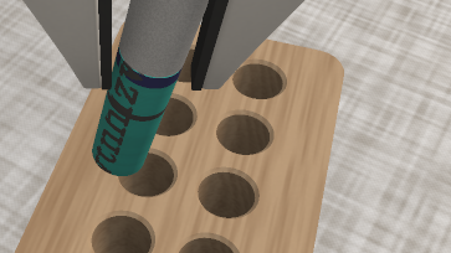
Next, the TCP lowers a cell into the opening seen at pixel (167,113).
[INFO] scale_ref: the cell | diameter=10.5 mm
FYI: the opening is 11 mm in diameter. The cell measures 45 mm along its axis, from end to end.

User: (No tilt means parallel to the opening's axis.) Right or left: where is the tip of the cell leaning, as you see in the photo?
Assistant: left
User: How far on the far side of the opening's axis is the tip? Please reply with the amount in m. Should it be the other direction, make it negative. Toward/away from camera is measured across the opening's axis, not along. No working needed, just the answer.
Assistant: -0.0128
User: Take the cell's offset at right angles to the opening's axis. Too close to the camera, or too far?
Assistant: Too close.
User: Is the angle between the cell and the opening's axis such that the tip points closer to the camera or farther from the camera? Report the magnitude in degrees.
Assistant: farther, 3°
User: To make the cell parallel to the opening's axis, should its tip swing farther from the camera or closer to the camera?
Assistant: closer
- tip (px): (118, 155)
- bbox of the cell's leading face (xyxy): [92, 134, 143, 176]
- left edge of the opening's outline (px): (141, 112)
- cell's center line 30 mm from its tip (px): (157, 35)
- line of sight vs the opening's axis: 45°
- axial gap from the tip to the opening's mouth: 0.0011 m
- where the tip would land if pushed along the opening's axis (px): (118, 158)
